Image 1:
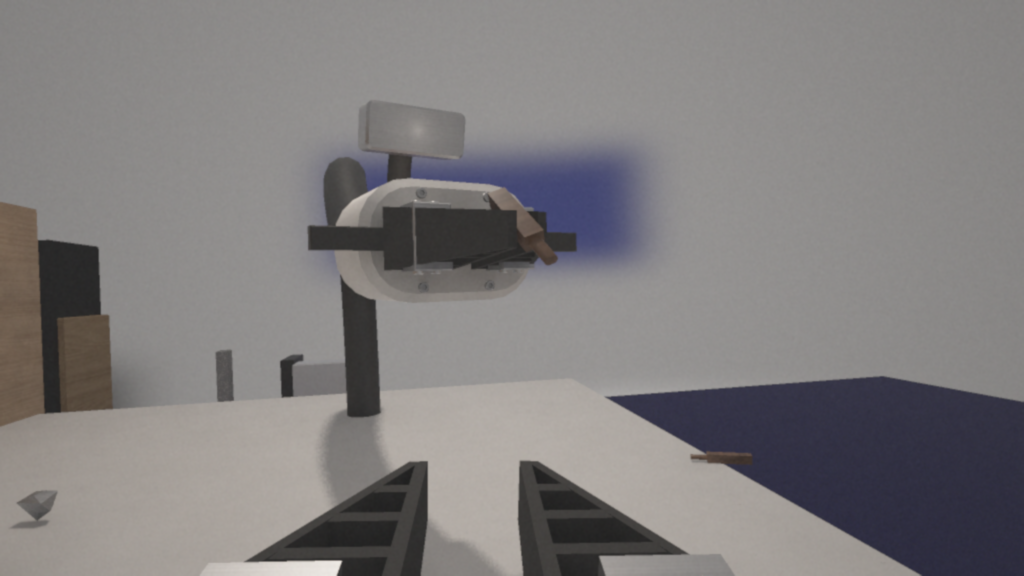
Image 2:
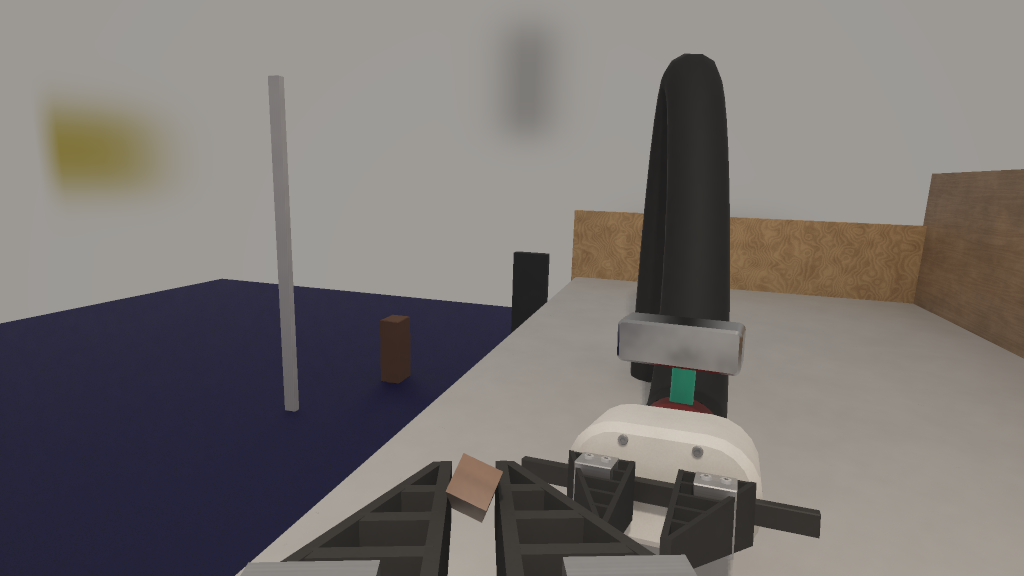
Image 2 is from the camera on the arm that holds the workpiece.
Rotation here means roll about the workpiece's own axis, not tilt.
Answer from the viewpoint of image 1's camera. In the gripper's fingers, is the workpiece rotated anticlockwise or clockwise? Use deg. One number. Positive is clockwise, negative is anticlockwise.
-25
